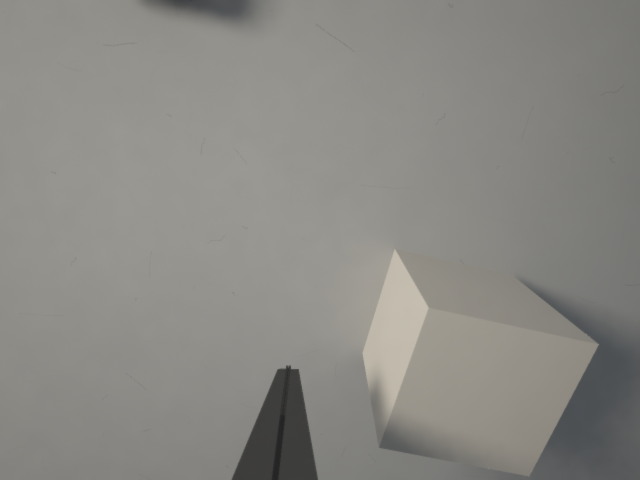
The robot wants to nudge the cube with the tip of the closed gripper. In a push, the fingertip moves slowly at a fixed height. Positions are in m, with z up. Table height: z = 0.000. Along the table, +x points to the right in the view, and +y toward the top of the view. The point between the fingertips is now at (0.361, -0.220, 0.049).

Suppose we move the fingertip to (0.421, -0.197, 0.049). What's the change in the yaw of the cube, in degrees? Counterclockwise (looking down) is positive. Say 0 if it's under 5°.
-32

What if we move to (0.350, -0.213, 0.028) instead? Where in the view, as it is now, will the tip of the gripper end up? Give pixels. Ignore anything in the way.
(265, 330)

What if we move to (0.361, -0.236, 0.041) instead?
(292, 404)
